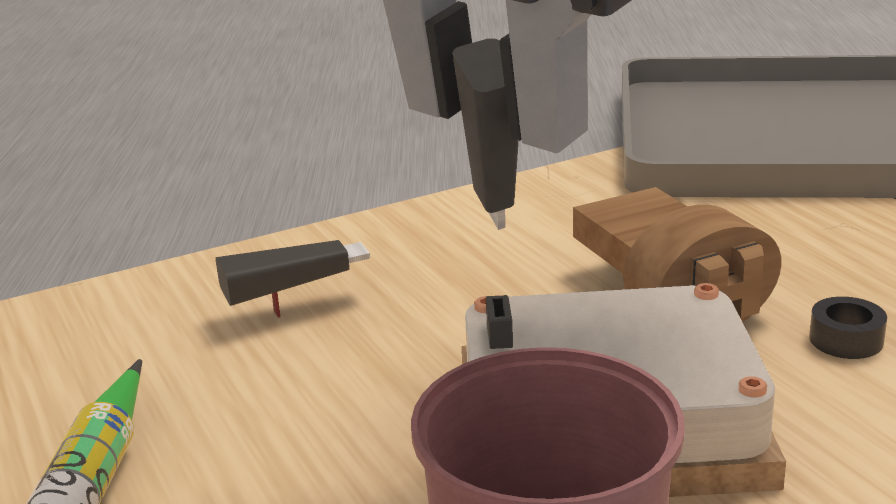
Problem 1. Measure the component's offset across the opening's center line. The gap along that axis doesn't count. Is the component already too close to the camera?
Yes
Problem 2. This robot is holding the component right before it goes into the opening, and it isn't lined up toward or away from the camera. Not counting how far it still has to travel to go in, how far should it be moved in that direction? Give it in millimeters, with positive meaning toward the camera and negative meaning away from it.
-8.5 mm
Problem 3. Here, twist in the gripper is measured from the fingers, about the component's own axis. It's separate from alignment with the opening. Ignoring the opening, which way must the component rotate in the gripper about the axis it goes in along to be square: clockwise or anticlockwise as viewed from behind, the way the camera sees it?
anticlockwise
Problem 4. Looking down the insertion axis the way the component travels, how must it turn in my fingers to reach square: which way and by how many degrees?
Counterclockwise, 31 degrees
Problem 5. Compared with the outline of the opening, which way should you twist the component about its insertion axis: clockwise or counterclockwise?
Twist it clockwise.
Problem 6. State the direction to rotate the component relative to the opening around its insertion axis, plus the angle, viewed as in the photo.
clockwise, 17°
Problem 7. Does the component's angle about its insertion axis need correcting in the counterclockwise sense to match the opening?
No.
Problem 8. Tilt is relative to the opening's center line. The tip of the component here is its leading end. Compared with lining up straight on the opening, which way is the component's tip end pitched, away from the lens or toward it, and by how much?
Away from the lens, 21°
